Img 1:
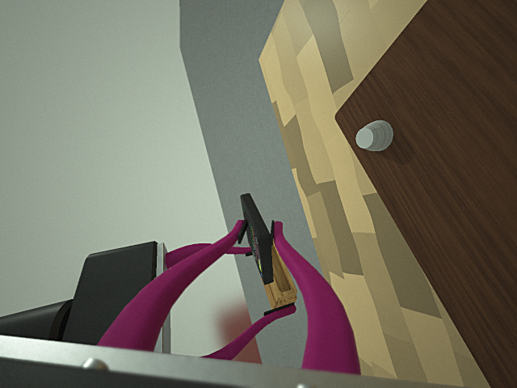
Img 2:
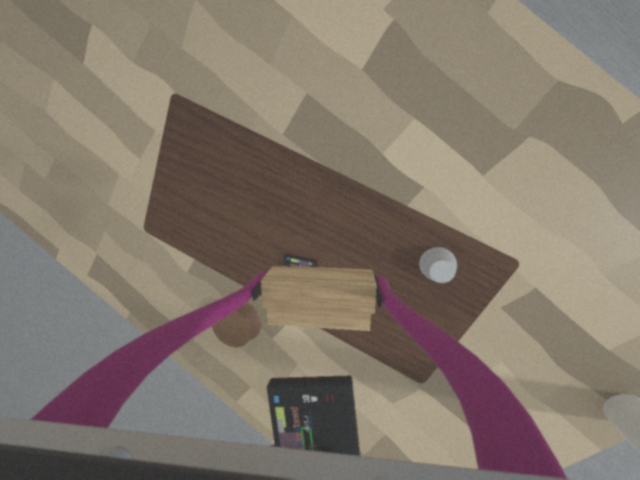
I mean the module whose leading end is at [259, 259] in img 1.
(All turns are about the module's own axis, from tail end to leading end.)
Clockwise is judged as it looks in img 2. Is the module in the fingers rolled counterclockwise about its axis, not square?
No

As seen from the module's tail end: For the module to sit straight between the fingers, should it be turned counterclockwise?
No

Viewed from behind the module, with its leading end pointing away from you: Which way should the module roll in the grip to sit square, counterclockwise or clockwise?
Clockwise

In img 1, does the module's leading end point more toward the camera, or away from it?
Away
